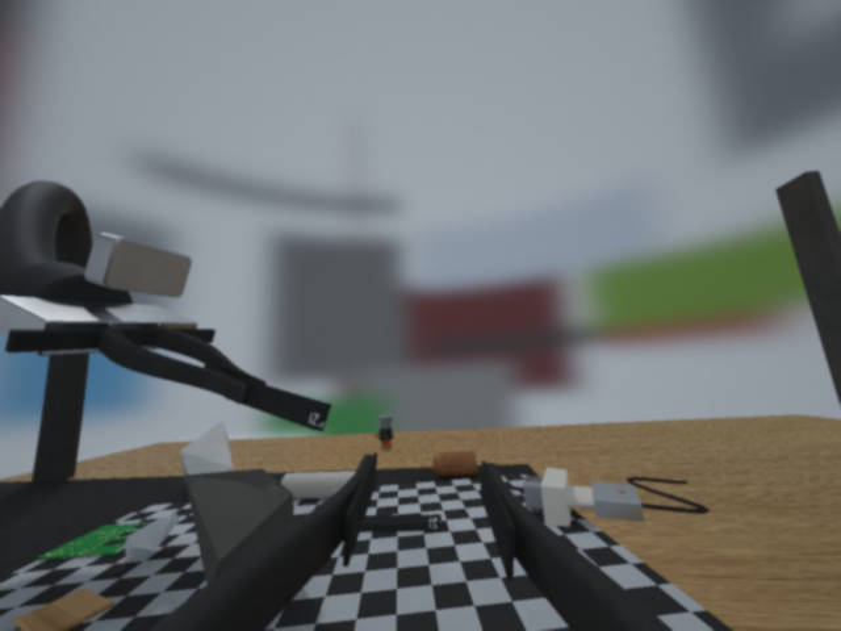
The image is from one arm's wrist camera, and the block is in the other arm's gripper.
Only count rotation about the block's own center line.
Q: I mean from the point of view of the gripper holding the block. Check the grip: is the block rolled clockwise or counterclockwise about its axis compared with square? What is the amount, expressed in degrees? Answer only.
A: Counterclockwise, 17°
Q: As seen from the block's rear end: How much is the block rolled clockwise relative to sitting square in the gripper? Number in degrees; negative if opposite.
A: -17
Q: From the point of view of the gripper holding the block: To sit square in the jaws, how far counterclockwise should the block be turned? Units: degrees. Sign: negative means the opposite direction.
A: -17
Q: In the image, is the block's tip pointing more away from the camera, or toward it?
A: Toward
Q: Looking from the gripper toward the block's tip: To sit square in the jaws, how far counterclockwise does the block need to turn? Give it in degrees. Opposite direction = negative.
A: -17
